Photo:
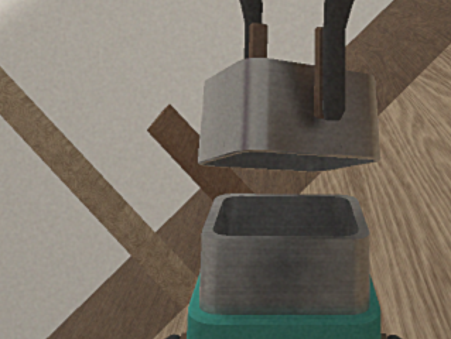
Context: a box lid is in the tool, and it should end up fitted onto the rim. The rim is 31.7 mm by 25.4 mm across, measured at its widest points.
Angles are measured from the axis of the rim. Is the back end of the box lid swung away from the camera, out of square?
Yes
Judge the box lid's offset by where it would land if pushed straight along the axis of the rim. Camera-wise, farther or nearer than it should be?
Farther
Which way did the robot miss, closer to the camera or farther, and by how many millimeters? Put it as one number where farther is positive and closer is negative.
+7.6 mm
